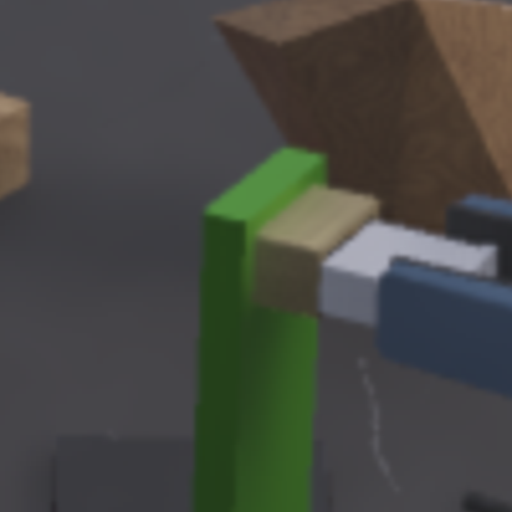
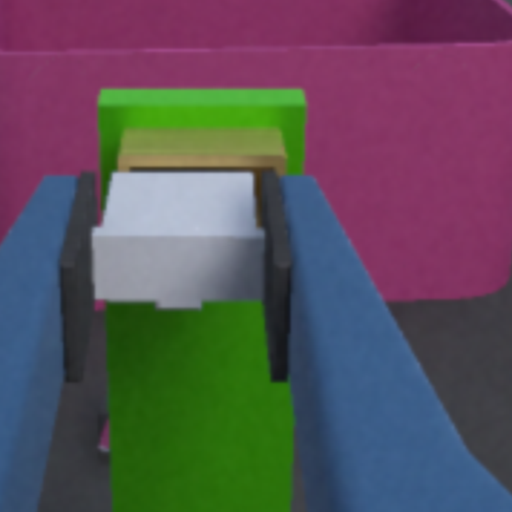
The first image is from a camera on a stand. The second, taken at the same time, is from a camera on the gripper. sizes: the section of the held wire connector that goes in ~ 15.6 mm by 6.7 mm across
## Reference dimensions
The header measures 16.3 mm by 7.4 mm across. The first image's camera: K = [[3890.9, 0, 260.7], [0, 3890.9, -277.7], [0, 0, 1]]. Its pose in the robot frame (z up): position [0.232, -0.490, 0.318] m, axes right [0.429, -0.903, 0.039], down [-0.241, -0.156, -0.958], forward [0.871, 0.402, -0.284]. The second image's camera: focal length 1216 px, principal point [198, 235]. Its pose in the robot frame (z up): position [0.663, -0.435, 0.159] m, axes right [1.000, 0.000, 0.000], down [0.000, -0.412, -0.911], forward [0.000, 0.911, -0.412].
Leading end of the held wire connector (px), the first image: [344, 265]
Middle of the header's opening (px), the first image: [349, 258]
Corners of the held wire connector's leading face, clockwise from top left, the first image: [320, 263], [371, 221], [368, 267], [317, 311]
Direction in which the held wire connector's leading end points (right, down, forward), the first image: [-0.90, -0.17, 0.41]
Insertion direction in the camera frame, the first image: [-0.90, -0.16, 0.40]
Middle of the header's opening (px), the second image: [202, 197]
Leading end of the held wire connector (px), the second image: [182, 198]
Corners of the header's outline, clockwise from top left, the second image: [129, 167], [274, 167], [272, 227], [131, 227]
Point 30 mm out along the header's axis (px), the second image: [202, 323]
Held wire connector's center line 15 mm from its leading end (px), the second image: [179, 256]
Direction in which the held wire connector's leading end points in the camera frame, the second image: [0.01, -0.42, 0.91]
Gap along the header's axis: 0.3 mm
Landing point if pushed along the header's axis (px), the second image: [183, 197]
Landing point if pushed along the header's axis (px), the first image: [342, 265]

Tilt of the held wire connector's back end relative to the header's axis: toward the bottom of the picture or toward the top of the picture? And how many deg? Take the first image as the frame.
Down, 1.0°

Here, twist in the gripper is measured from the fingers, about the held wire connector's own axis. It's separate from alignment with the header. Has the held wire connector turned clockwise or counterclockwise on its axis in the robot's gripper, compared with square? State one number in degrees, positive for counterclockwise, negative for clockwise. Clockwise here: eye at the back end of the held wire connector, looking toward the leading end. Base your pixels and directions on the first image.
0.0

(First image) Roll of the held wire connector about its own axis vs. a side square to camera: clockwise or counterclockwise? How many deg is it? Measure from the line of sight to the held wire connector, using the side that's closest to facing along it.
Counterclockwise, 26.6°

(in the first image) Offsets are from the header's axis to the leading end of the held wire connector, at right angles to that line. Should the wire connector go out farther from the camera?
Yes

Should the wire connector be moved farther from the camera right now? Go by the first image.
Yes

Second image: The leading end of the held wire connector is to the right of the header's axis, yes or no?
No

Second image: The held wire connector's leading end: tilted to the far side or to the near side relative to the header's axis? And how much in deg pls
Near side, 0.7°
